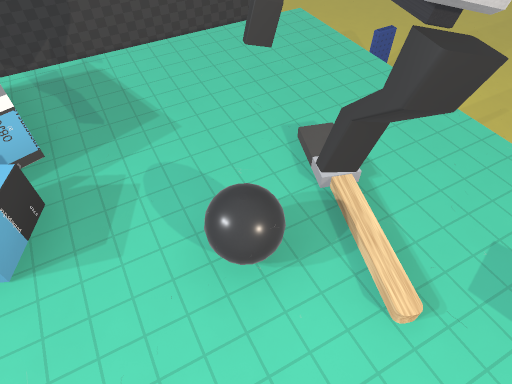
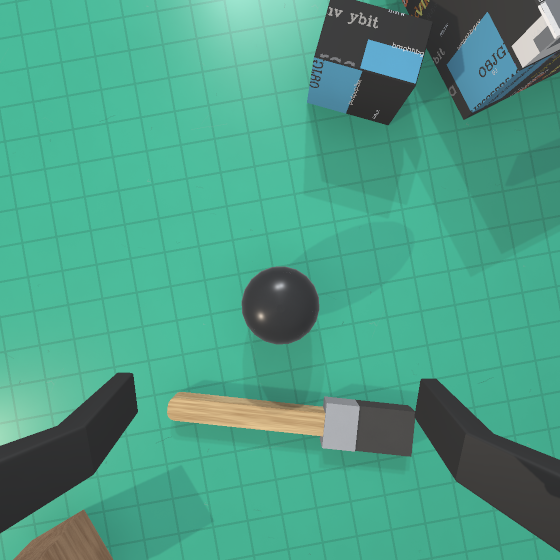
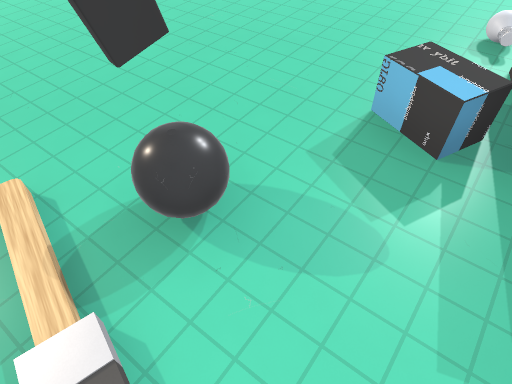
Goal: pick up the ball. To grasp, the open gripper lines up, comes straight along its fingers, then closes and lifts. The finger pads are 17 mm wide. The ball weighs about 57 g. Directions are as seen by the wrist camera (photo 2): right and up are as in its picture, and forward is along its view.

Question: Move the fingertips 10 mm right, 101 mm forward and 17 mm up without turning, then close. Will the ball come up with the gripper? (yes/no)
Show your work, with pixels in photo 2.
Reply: Open fingertips: (221, 313) and (362, 316)
Their height above the table: 27 mm
Way in: clear.
The fingers overlap it by 27 mm from their tips.
Width at the pads: 56 mm
Once gripped, the pads press on it about 5° from head-on.
Weight: about 57 g
Center of mass: (280, 305)
The pads can hold that.
Answer: yes

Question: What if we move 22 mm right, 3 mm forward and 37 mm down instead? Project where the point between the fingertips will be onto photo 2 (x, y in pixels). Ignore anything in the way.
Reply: (335, 491)

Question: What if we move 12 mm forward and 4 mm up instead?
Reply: (277, 375)

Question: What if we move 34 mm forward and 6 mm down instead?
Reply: (276, 379)

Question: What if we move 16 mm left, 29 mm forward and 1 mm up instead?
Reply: (243, 368)
